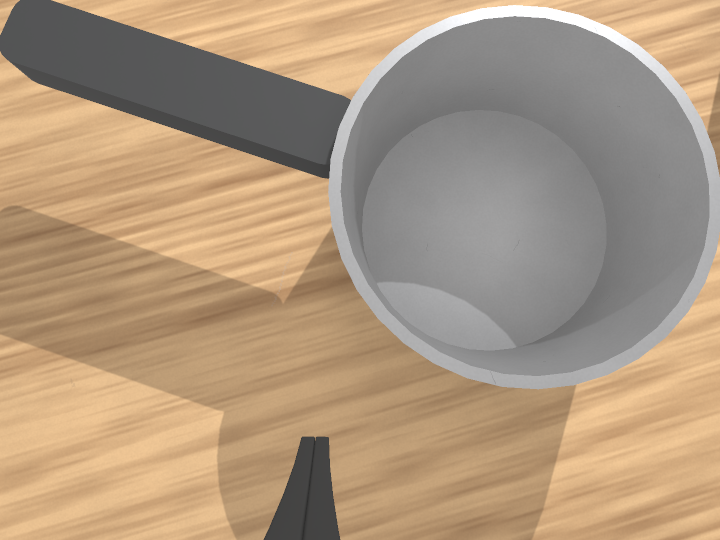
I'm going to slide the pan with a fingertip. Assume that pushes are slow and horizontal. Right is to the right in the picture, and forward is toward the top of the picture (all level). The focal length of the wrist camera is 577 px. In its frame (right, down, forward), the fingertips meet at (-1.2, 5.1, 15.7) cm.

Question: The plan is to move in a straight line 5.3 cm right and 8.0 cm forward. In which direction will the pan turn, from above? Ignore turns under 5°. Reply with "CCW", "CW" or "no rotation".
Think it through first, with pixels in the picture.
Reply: The push goes from (315, 457) to (499, 174).
In the picture, it goes mostly up.
The center of mass is at (474, 207). Projected to the push's height, it's at (494, 183).
The push's line passes through the center of mass.
Pushing up, through the center of mass, slides it with almost no turn.
Answer: no rotation

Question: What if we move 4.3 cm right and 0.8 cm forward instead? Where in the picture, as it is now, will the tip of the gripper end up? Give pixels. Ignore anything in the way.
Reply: (472, 428)

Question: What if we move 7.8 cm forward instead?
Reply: (318, 179)

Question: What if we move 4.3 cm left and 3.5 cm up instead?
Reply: (104, 486)

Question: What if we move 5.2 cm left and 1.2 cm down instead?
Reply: (140, 450)

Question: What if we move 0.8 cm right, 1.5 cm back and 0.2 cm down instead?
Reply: (346, 511)

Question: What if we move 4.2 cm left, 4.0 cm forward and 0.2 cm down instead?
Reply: (171, 311)

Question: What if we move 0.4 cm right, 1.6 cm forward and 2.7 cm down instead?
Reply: (333, 391)

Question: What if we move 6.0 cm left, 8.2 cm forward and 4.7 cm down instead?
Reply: (165, 206)
